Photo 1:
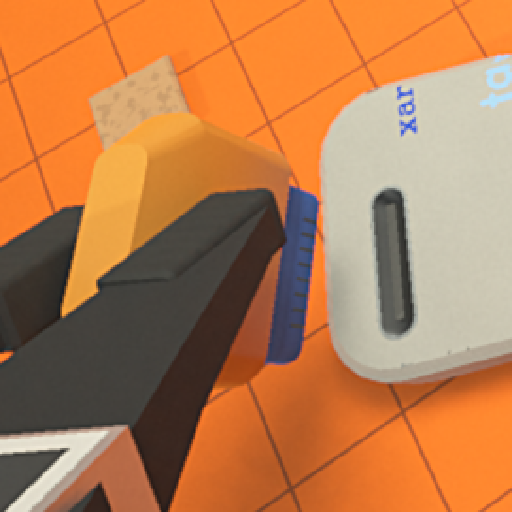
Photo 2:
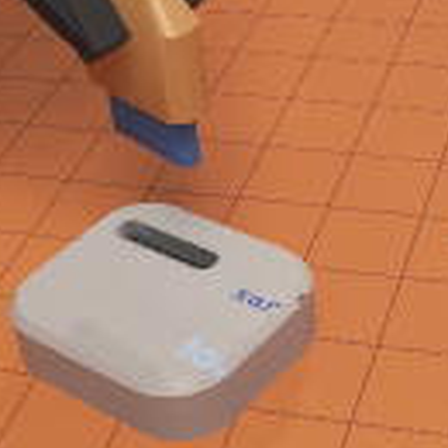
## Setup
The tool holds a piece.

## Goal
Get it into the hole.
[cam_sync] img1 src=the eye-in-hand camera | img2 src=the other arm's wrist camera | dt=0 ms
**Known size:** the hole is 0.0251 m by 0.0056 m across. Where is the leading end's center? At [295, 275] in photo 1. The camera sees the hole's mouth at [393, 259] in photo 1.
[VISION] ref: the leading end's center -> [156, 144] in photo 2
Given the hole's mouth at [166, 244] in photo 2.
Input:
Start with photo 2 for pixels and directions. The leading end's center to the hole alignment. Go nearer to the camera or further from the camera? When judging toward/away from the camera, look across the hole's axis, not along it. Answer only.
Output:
nearer

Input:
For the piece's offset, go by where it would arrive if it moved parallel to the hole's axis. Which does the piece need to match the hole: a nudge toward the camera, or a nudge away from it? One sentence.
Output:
It needs a nudge toward the camera.

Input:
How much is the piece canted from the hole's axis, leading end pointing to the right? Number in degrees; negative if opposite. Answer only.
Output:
0

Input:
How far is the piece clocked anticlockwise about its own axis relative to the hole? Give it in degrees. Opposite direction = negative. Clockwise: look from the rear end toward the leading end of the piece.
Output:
-10

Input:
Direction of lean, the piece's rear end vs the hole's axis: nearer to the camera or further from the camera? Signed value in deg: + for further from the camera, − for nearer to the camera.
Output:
0

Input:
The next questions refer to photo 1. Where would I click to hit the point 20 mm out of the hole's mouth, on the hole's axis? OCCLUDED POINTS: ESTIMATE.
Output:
[330, 240]

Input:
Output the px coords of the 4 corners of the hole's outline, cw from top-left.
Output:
[371, 193], [403, 185], [415, 330], [382, 339]

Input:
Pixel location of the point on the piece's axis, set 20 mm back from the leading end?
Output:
[206, 255]

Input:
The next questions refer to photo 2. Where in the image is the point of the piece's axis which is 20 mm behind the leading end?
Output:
[142, 56]

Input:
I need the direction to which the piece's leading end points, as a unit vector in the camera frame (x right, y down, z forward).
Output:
[0.05, 0.81, 0.58]

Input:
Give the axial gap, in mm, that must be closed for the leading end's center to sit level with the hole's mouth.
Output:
19.7 mm

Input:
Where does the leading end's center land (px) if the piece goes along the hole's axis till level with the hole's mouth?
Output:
[170, 224]

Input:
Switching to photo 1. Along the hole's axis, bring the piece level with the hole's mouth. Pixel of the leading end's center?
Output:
[361, 290]

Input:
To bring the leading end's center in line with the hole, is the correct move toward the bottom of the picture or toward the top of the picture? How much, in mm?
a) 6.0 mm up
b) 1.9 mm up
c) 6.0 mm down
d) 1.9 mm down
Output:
a

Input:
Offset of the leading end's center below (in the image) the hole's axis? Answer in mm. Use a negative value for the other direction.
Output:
6.0
